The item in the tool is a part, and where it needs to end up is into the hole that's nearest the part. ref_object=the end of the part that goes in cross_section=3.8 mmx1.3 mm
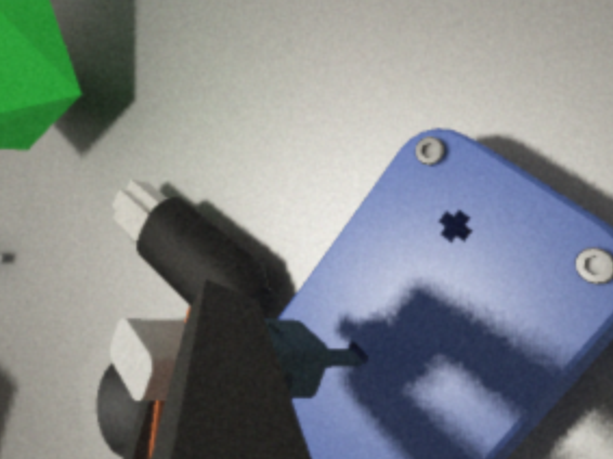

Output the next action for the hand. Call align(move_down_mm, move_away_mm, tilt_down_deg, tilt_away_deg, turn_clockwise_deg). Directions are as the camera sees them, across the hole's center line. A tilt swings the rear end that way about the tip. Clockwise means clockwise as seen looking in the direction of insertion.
align(-0.8, 0.6, 4, -13, 13)
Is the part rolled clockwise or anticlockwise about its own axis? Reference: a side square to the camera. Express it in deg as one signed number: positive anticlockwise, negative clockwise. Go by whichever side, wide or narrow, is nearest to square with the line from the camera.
-34
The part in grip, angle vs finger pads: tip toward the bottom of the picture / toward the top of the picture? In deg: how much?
0°
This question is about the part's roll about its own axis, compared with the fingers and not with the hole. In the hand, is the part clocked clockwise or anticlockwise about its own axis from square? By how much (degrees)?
Anticlockwise, 13°
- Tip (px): [354, 357]
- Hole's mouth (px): [358, 352]
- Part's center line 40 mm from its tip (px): [151, 357]
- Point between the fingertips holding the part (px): [200, 341]
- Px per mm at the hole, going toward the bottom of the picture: 6.2
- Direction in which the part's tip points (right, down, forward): [0.83, 0.21, 0.52]
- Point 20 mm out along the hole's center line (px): [293, 358]
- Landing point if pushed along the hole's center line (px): [362, 357]
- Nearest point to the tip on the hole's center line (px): [350, 353]
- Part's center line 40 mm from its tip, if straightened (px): [195, 375]
